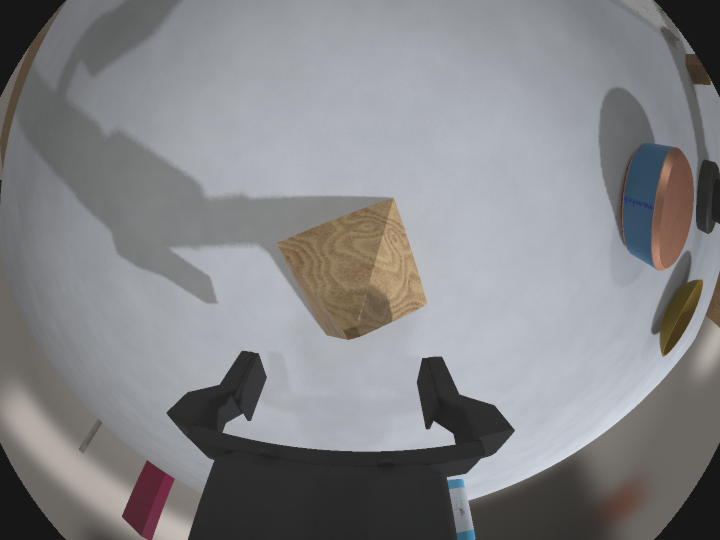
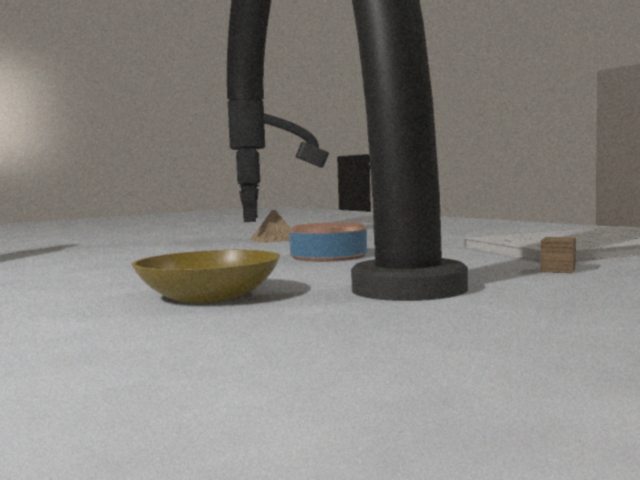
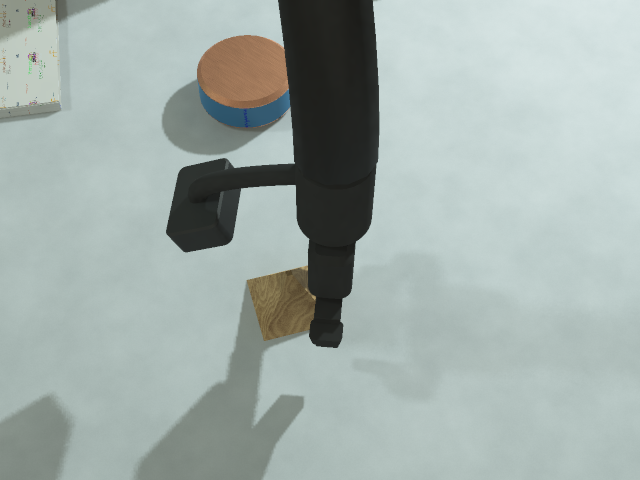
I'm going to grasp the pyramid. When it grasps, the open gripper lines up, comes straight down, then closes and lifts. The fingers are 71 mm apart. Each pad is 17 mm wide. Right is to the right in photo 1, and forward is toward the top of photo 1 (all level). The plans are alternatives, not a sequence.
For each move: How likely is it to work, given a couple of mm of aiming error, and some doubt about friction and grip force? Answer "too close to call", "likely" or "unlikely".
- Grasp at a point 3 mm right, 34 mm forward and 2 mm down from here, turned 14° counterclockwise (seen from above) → too close to call
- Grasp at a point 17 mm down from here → unlikely
